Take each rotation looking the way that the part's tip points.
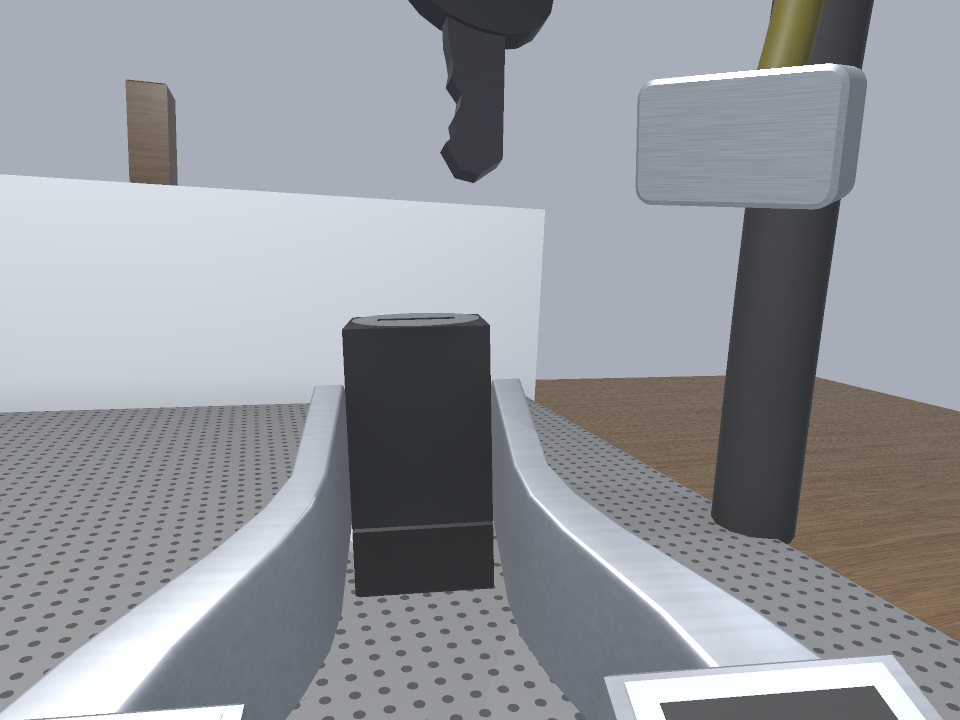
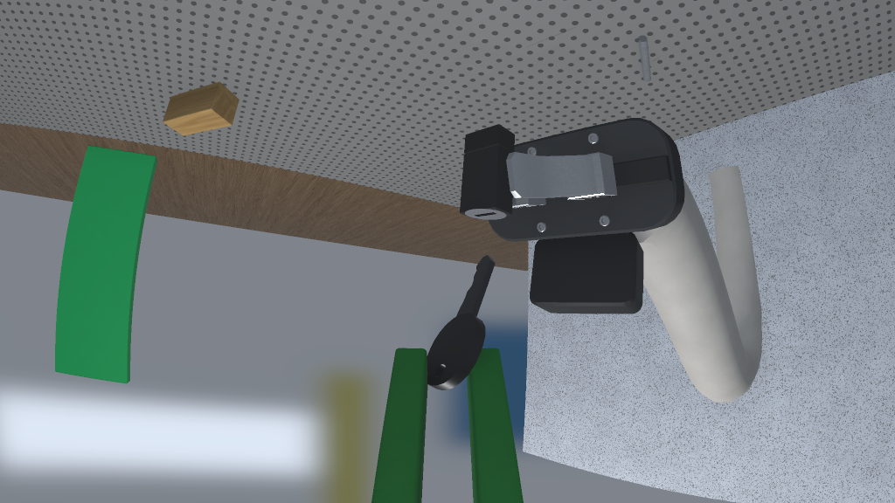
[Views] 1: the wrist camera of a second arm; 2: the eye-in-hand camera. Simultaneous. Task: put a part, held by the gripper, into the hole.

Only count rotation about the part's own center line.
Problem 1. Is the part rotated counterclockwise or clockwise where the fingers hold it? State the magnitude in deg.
35 deg clockwise
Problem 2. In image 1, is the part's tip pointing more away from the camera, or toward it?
Toward
